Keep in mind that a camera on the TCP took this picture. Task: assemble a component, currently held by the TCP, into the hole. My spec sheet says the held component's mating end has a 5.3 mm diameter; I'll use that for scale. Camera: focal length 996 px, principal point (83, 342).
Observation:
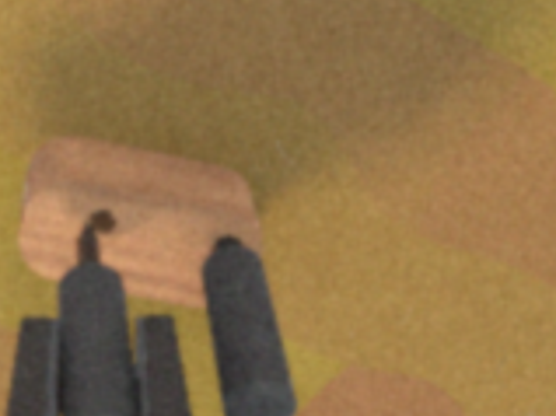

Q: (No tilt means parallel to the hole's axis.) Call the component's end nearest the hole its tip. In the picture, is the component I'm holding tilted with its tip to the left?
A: Yes
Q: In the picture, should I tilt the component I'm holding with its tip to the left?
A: No
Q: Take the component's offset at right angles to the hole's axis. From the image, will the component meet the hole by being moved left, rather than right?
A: No
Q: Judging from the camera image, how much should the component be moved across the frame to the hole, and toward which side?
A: 3.5 mm toward the right
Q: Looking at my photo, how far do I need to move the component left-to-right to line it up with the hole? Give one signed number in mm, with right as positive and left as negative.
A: +3.5 mm
